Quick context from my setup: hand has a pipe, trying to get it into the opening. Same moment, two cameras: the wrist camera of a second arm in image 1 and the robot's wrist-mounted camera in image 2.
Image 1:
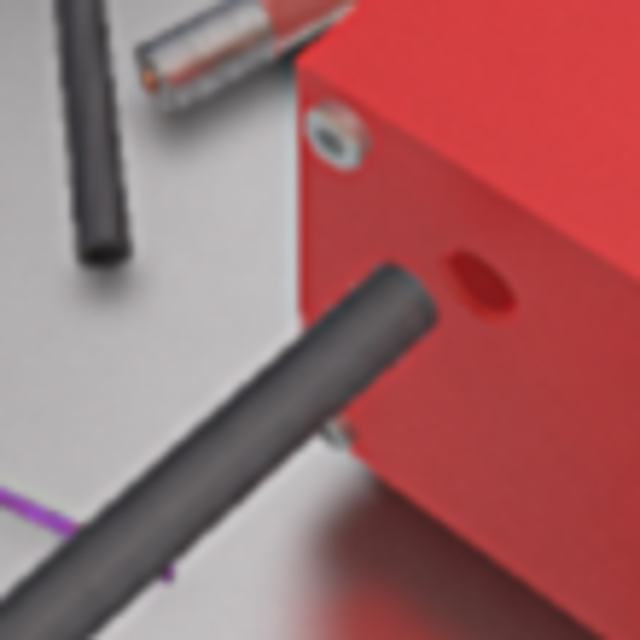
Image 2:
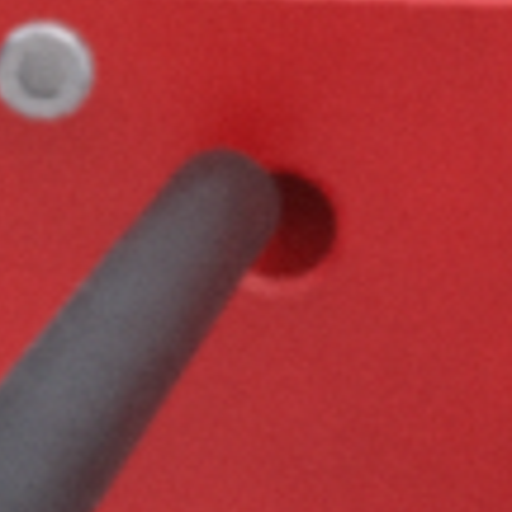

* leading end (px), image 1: (408, 294)
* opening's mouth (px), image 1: (478, 287)
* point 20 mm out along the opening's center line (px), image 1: (345, 435)
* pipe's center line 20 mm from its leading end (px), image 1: (252, 433)
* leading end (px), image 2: (221, 205)
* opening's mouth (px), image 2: (277, 230)
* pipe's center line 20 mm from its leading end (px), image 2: (151, 301)
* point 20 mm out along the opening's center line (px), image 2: (246, 330)
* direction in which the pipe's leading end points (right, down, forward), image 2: [0.31, -0.40, 0.86]
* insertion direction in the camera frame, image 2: [0.22, -0.42, 0.88]
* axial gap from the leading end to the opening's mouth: 6.8 mm
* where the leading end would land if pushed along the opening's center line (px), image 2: (233, 175)
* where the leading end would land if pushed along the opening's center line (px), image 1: (452, 246)
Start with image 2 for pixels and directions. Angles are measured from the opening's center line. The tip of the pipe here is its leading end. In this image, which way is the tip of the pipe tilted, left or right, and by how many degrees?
Right, 5 degrees
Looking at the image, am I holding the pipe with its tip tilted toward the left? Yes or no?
No
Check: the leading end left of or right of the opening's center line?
left
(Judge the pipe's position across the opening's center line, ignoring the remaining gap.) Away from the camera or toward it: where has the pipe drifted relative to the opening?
Toward it
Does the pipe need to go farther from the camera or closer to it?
Farther from the camera, by 2.7 mm.
